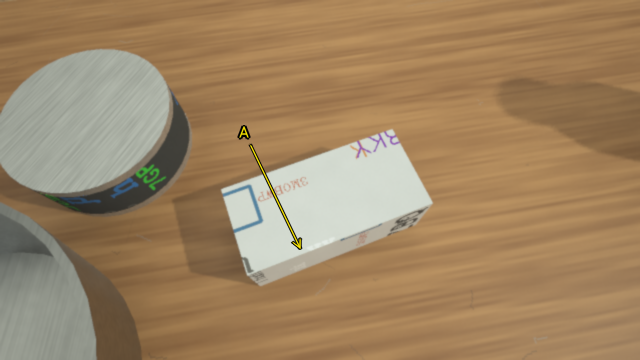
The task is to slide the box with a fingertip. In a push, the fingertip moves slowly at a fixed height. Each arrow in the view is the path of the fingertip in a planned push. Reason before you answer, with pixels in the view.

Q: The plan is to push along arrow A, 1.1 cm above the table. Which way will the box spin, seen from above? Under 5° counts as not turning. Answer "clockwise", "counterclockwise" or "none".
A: Center of mass: (325, 208)
Path: (250, 145) to (300, 247)
Looking along the push, its line passes 2.0 cm right of the center of mass.
Pushing on the right turns it counterclockwise.
Answer: counterclockwise
